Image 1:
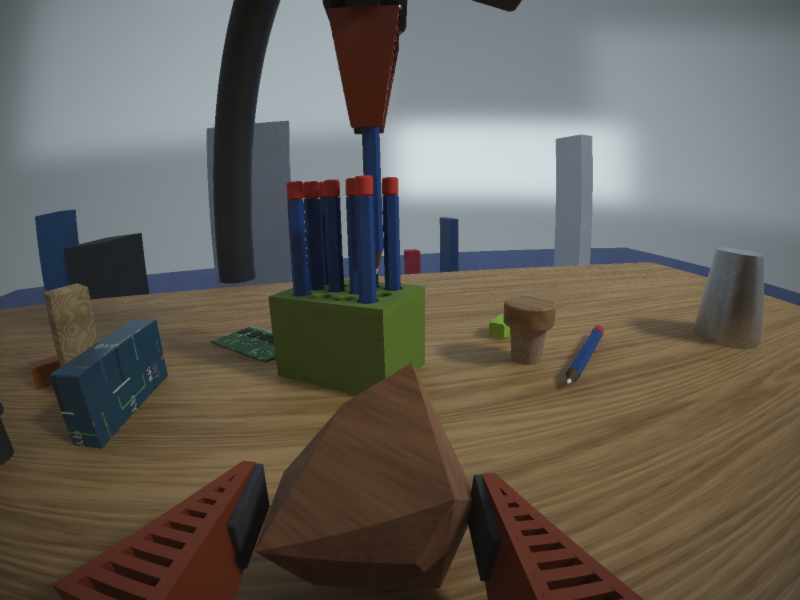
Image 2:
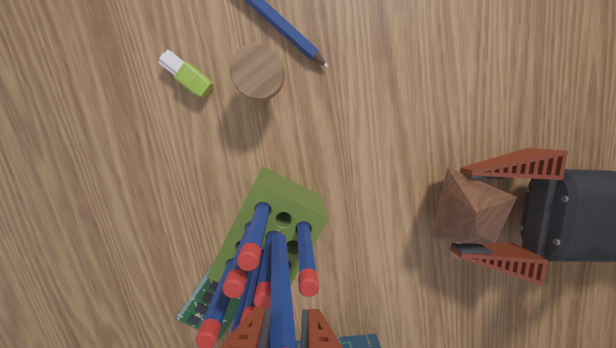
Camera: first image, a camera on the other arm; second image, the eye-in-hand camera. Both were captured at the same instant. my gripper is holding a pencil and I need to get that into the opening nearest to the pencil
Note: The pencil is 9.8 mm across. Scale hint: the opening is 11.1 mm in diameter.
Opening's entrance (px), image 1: (381, 294)
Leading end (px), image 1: (376, 273)
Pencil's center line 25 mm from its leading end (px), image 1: (374, 231)
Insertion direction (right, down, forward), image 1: [0.02, 0.97, 0.26]
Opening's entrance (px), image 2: (283, 220)
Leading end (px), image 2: (278, 230)
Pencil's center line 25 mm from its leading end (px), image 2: (279, 249)
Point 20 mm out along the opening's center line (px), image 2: (282, 232)
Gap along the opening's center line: 12 mm
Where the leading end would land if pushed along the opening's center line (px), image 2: (279, 223)
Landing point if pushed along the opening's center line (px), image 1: (376, 293)
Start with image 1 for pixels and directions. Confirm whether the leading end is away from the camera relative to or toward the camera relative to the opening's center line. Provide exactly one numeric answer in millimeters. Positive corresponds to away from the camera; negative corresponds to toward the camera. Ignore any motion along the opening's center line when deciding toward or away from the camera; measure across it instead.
3
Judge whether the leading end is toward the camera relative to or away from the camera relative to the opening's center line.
Away
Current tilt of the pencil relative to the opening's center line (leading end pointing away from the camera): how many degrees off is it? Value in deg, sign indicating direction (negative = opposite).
4
